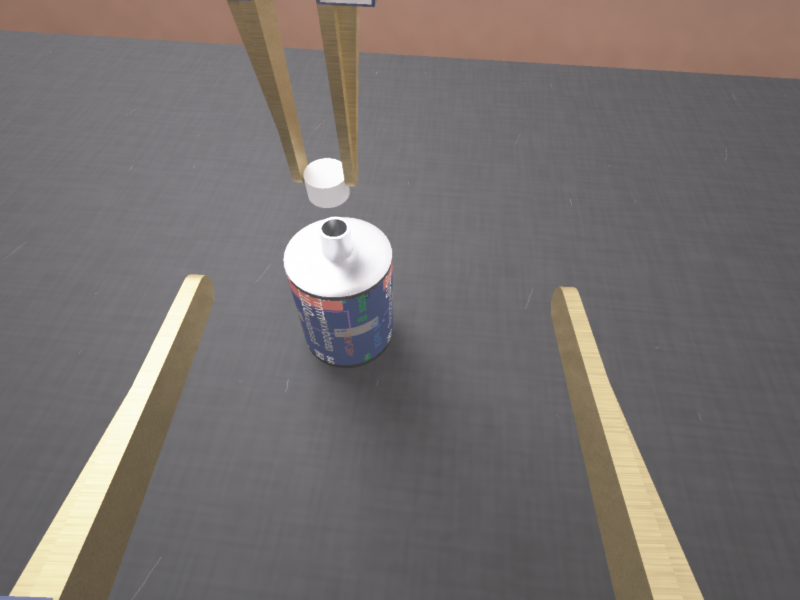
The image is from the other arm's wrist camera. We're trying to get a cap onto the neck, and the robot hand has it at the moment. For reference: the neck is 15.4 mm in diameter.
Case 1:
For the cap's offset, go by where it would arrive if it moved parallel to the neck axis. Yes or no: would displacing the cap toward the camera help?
Yes
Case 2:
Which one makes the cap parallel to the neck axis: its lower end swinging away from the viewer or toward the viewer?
Toward
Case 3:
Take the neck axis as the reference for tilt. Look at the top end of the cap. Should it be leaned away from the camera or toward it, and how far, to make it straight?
Away from the camera, 4 degrees
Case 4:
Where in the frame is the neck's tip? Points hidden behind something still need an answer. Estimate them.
(334, 227)
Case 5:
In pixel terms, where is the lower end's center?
(329, 193)
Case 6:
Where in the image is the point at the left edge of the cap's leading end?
(308, 196)
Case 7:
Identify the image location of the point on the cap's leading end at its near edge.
(331, 208)
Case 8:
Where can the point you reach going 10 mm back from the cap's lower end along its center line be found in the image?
(325, 176)
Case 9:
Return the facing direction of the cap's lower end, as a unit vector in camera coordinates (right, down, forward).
[0.01, 0.55, 0.84]
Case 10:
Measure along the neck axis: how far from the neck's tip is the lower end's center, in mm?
18 mm
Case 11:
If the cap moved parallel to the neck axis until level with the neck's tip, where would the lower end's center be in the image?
(333, 222)
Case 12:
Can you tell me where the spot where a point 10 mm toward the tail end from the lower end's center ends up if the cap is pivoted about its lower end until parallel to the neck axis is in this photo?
(326, 175)
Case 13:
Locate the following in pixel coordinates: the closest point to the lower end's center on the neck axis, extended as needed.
(330, 198)
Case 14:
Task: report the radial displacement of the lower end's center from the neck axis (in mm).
3
